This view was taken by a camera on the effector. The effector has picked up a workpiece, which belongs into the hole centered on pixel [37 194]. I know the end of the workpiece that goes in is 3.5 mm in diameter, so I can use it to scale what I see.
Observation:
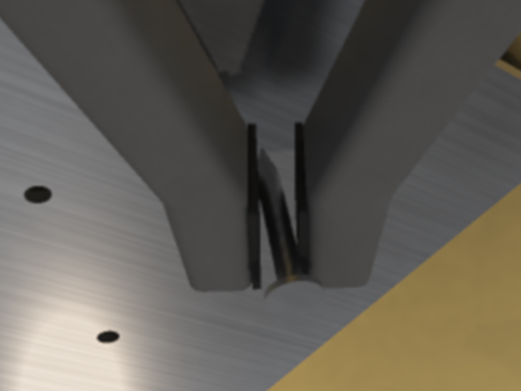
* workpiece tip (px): [261, 149]
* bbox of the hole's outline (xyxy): [23, 185, 52, 203]
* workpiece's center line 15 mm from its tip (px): [279, 230]
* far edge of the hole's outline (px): [40, 203]
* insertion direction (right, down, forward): [-0.18, -0.75, 0.64]
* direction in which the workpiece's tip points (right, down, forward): [-0.18, -0.75, 0.64]
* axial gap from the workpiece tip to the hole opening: 5 mm
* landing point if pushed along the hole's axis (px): [256, 124]
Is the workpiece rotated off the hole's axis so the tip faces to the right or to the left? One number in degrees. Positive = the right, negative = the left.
0
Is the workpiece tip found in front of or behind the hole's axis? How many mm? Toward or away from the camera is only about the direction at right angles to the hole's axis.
10 mm in front
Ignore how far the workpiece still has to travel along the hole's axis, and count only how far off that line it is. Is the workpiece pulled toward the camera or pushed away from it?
pulled
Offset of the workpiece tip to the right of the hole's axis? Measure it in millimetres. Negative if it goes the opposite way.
33
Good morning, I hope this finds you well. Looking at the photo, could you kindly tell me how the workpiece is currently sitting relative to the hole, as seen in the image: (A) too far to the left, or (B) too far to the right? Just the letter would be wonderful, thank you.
B
